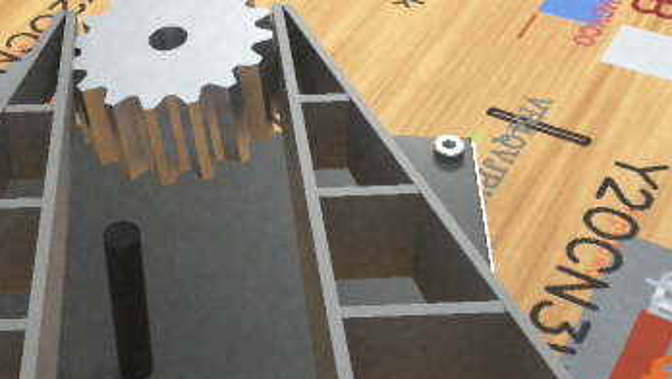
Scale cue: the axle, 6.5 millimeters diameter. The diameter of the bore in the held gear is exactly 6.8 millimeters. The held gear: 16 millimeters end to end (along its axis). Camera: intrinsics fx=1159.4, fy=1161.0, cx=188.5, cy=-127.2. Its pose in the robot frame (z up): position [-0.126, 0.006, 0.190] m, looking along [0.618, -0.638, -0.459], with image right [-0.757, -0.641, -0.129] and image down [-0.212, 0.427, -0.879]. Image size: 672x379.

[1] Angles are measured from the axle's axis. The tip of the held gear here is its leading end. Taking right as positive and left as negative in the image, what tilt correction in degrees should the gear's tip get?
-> -6°

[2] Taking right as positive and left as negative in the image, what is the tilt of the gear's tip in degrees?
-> 6°

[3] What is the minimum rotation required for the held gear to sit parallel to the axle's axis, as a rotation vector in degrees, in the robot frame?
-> [4, -4, 0]

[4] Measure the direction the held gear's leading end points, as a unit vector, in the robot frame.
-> [-0.01, -0.04, -1.00]

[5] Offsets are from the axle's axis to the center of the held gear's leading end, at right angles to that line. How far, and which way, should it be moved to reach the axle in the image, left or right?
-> 13 mm left

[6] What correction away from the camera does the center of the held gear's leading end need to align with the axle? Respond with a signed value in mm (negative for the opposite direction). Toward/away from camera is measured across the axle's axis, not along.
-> -11

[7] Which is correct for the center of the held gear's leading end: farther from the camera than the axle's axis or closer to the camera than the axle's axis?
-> Farther
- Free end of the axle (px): x=121, y=234
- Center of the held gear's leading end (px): x=183, y=111
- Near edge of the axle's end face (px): x=122, y=248
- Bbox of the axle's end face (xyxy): [102, 220, 140, 248]
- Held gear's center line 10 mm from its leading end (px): x=173, y=65
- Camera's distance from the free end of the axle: 20.9 cm
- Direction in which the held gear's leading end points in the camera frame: [0.16, 0.87, 0.47]
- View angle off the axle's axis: 45°
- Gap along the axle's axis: 16 mm
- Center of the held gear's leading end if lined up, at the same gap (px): x=113, y=161
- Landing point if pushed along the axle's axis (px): x=188, y=182
